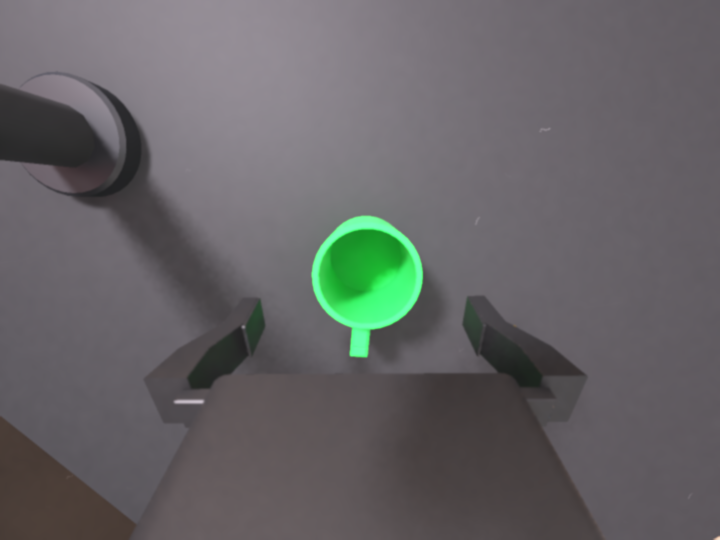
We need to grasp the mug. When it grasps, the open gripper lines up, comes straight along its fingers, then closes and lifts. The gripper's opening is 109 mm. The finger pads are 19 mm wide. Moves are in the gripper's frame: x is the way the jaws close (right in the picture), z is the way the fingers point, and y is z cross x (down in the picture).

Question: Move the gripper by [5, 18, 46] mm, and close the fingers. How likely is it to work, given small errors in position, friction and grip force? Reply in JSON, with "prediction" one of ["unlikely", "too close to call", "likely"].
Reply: {"prediction": "likely"}

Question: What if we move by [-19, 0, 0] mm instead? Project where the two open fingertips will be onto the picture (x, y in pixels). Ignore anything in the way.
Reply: [228, 312] and [429, 310]

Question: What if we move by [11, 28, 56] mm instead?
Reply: [305, 298] and [451, 297]
